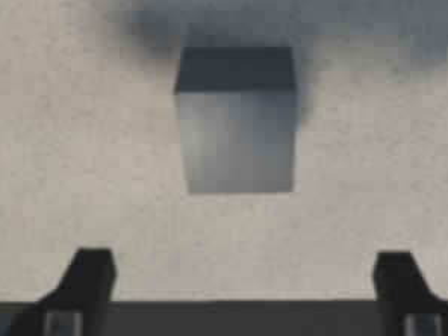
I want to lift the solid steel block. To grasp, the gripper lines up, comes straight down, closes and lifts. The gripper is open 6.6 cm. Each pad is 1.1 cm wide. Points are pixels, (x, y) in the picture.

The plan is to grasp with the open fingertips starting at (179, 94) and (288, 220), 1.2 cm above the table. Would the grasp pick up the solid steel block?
No
